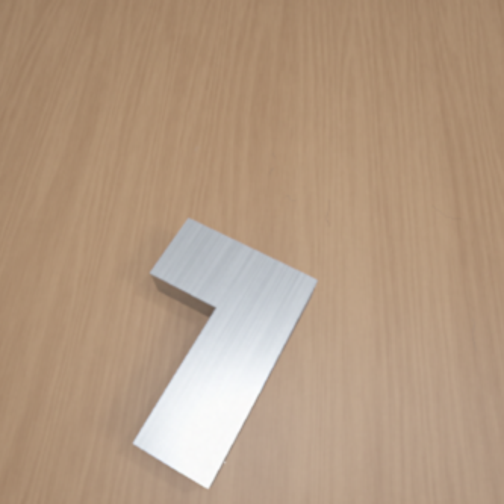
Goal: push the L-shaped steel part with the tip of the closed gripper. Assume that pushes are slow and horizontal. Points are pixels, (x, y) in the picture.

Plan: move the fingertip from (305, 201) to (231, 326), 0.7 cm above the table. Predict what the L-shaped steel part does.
It slides along with almost no turn.
